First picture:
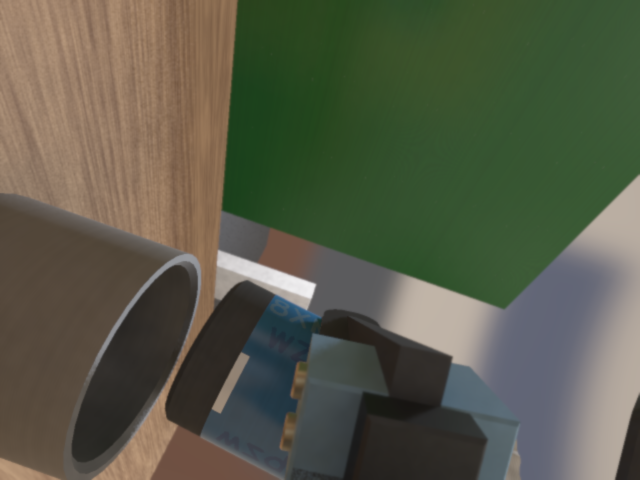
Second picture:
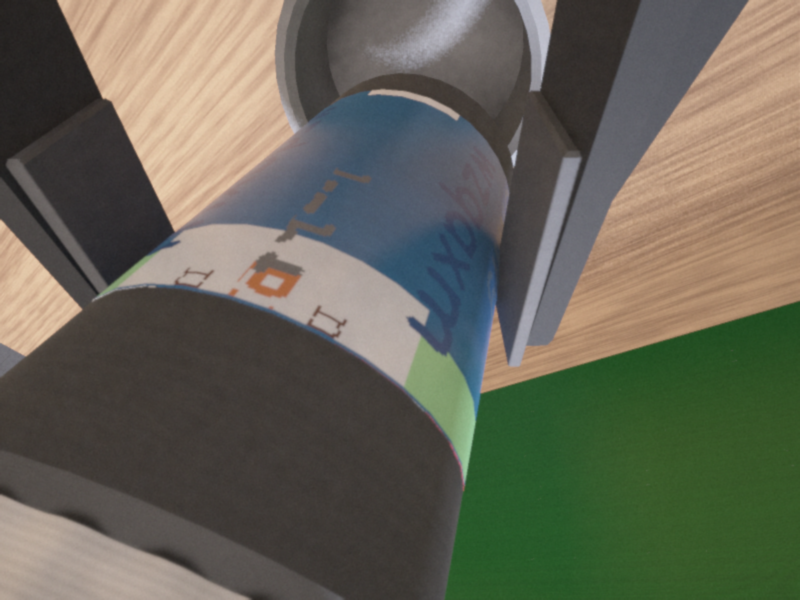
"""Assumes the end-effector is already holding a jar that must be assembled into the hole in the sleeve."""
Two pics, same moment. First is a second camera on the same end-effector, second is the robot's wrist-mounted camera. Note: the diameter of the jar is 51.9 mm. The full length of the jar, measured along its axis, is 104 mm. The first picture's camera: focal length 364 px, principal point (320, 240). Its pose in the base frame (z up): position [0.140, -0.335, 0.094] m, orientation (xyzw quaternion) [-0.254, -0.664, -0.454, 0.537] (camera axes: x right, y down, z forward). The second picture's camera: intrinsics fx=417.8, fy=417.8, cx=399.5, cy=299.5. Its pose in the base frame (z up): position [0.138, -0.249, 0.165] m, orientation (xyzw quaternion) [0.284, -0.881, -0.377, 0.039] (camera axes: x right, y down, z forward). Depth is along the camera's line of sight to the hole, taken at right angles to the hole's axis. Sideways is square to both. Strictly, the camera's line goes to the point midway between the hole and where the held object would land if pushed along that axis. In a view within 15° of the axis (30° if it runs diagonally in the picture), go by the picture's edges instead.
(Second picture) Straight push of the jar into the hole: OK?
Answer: No. Swing the jar's rear end 8° right, pivoting on its leading end. Move the jar 7.4 mm left and 16.5 mm towards the camera. Then guide it straight in.
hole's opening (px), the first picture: (149, 357)
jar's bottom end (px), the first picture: (207, 343)
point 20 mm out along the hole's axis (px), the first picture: (211, 379)
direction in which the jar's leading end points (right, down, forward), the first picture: [-0.89, -0.45, 0.02]
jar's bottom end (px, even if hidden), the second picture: (410, 182)
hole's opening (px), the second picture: (408, 92)
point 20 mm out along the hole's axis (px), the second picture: (395, 124)
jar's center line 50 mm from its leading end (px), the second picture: (336, 316)
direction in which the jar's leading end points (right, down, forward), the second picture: [0.28, -0.65, 0.70]
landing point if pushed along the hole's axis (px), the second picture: (416, 162)
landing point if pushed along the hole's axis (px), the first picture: (176, 332)
